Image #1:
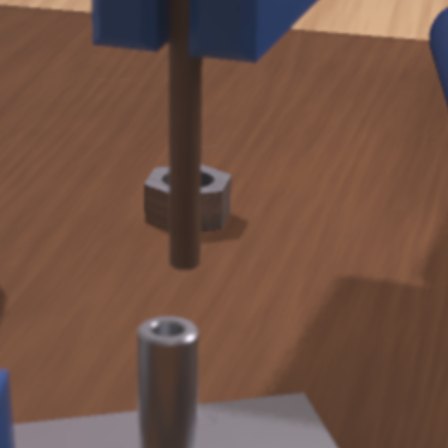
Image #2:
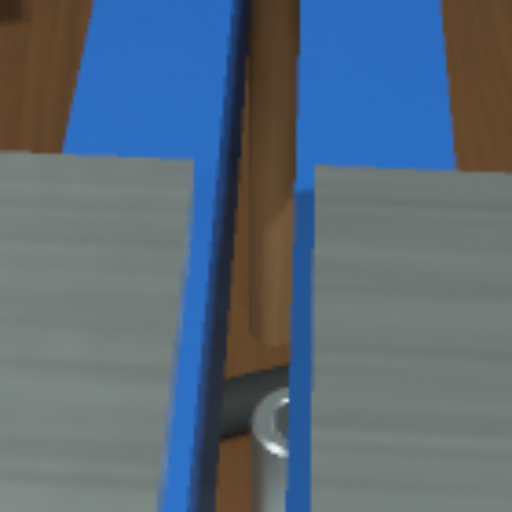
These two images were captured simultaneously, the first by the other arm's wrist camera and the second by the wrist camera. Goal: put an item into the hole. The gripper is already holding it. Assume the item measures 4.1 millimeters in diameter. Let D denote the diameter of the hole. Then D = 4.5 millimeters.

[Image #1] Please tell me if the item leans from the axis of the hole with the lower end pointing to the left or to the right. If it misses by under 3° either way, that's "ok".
ok
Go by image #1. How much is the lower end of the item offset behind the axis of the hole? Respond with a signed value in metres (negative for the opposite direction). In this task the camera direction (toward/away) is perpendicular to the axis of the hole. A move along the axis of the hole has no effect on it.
-0.0007
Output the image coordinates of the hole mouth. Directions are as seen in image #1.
[167, 328]
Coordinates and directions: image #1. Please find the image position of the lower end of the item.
[184, 266]
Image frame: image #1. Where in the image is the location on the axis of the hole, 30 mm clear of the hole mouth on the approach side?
[168, 113]
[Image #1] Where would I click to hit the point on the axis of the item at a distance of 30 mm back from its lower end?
[185, 43]
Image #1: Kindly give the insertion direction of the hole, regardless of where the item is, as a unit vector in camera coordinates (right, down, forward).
[-0.02, 0.91, 0.42]
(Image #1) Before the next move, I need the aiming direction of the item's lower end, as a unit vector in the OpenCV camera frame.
[-0.02, 0.91, 0.42]
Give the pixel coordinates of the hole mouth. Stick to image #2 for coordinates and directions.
[298, 418]
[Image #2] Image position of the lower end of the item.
[273, 332]
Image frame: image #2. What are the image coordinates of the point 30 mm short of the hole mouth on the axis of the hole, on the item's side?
[303, 130]
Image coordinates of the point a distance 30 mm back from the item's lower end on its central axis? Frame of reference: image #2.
[276, 30]
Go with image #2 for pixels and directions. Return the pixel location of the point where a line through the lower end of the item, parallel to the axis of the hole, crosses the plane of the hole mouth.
[272, 417]
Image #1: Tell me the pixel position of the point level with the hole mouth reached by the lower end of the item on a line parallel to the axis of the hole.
[184, 330]
